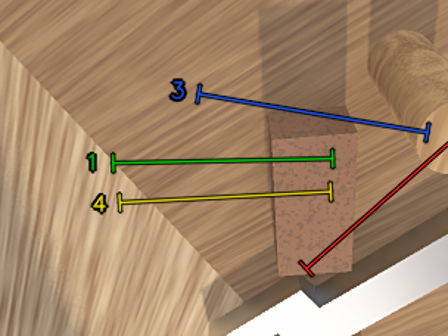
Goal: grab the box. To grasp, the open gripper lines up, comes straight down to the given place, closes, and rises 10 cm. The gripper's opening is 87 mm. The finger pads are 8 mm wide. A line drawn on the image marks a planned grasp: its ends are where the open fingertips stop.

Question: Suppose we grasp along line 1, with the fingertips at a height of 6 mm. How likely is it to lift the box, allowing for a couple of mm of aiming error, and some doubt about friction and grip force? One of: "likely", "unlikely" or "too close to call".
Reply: unlikely
